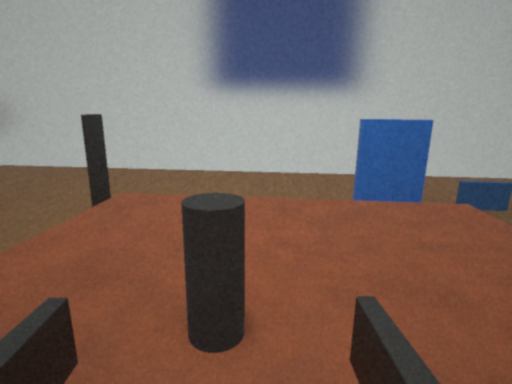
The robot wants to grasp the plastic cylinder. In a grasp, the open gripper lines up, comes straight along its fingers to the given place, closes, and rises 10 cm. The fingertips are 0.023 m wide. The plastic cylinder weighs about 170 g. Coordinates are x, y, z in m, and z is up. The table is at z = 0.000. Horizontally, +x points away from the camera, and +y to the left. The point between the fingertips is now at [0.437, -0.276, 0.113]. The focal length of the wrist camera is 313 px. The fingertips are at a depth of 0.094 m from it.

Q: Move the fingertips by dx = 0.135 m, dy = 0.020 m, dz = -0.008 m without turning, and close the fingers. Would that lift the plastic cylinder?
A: Yes.
